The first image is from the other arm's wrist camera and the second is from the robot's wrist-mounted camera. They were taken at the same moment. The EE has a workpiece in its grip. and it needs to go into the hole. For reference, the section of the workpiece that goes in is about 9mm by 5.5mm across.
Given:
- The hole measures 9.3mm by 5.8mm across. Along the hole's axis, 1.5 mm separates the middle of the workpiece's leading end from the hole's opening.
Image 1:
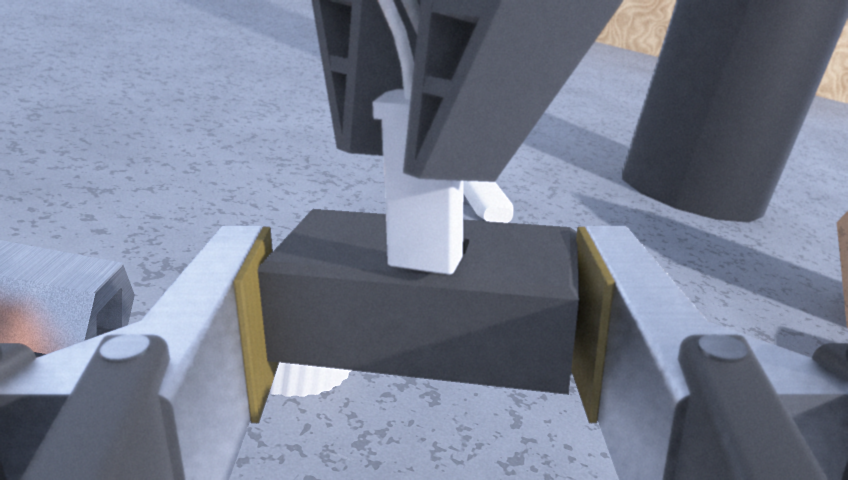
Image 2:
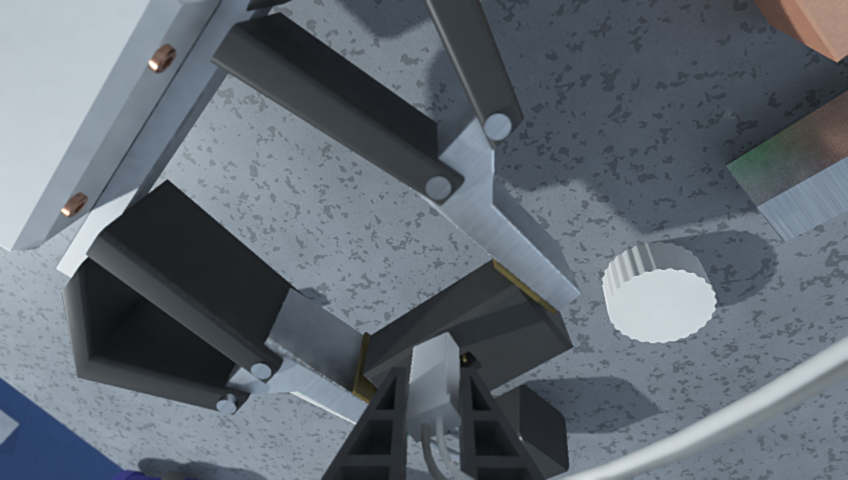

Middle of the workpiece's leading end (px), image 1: [425, 261]
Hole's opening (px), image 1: [436, 244]
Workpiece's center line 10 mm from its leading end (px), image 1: [424, 193]
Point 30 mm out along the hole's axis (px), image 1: [437, 33]
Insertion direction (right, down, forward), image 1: [0.00, 0.91, 0.41]
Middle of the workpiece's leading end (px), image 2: [436, 347]
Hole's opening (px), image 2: [460, 367]
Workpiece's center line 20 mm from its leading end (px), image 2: [432, 413]
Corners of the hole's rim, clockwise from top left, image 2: [436, 369], [469, 350], [483, 366], [451, 384]
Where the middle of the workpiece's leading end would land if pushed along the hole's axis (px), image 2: [436, 343]
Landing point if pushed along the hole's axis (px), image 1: [425, 271]
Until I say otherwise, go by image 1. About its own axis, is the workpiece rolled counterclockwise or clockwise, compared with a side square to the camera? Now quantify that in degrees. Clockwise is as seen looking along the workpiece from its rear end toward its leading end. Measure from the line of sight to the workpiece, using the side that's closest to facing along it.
Clockwise, 18 degrees
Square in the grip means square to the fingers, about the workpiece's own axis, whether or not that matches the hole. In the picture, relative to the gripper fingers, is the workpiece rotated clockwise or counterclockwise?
It's rotated counterclockwise.
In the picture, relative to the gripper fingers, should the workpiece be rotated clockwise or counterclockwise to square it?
It should be rotated clockwise.
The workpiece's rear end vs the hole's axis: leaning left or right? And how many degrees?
Left, 1 degree
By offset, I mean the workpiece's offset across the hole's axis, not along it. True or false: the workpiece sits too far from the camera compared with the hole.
False
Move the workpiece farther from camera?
Yes
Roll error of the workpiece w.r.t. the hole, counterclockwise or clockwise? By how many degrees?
Clockwise, 7 degrees
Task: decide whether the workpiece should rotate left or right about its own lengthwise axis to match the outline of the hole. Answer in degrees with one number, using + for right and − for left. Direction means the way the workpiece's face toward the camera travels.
+7
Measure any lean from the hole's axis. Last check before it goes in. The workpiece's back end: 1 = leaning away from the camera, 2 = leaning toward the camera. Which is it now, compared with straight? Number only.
2
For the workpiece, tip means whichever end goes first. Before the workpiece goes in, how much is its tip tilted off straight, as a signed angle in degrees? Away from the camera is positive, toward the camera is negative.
+4°
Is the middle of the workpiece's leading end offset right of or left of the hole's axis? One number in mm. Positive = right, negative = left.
-1.5
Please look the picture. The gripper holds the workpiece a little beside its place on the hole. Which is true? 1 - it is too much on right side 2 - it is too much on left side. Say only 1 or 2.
2
